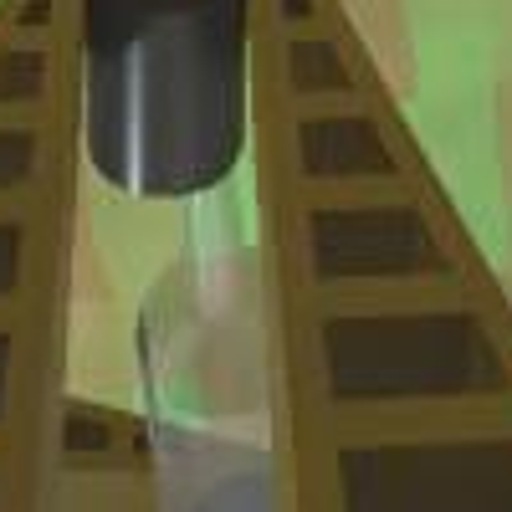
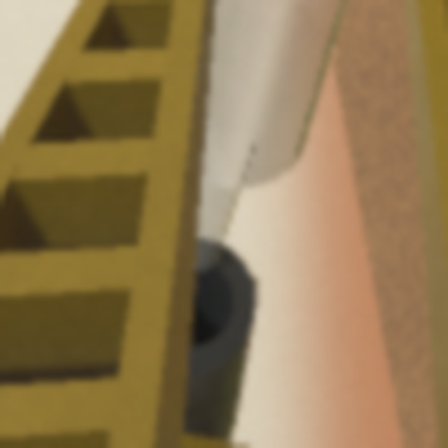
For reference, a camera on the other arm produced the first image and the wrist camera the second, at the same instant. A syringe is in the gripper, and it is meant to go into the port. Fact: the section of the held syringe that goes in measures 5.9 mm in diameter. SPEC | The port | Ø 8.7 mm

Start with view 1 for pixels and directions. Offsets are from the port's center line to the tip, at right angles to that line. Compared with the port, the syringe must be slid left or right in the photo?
Left

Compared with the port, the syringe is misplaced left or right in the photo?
Right

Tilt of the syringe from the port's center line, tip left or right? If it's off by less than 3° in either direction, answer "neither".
left

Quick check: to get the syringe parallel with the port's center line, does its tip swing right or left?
right

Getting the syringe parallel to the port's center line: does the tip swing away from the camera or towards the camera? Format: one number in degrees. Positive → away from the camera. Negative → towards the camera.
+6

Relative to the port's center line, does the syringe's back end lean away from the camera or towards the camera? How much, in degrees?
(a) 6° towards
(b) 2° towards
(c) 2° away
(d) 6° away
d
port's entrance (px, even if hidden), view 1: x=166, y=134
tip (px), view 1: x=205, y=167
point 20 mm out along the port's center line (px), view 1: x=166, y=320
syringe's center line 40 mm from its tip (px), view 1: x=240, y=474
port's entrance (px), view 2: x=195, y=303
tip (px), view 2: x=199, y=250
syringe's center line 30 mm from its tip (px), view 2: x=256, y=43
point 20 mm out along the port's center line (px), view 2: x=213, y=183
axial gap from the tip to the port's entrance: 3.5 mm
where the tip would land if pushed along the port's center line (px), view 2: x=196, y=269
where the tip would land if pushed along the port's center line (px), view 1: x=205, y=134
